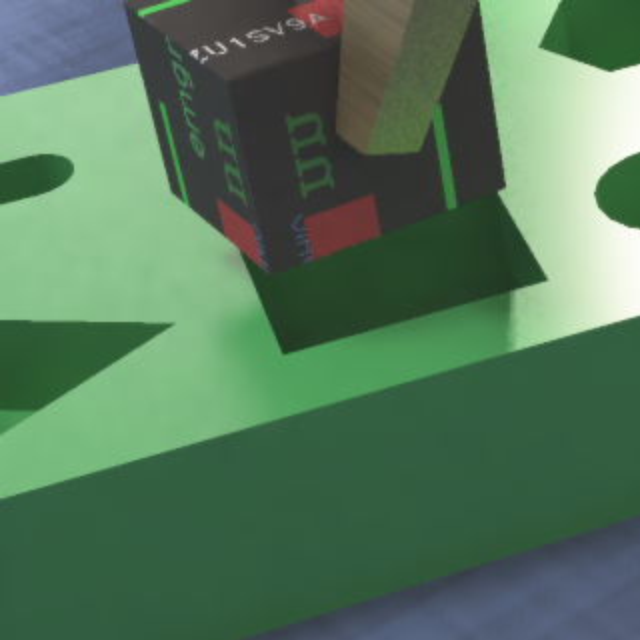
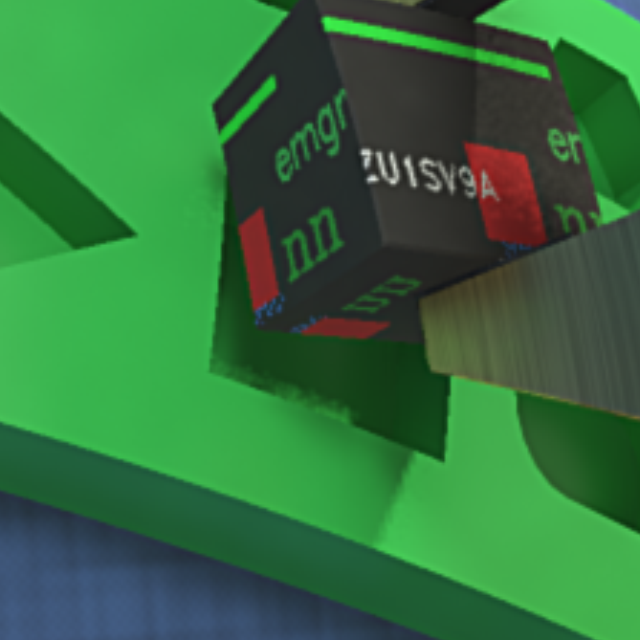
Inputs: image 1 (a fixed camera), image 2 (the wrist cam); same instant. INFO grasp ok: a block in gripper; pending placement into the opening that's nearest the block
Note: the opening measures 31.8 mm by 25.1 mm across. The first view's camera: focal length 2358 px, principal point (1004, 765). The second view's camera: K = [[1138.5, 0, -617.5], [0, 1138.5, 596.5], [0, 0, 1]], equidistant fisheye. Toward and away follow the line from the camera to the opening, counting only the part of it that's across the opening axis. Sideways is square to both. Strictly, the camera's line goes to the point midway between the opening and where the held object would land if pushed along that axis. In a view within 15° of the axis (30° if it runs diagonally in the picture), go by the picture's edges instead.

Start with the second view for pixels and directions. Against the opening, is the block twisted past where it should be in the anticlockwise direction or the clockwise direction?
anticlockwise

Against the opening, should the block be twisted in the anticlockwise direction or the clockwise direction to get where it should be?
clockwise

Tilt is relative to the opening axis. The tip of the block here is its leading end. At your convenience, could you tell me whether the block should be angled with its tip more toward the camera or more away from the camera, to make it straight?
Away

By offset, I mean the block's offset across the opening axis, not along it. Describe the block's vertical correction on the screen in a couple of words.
Move it down

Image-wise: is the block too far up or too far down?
Too far up

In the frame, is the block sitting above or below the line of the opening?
Above

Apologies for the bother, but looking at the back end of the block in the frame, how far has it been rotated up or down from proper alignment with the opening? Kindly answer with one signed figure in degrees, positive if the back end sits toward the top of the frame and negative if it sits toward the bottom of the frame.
-2°
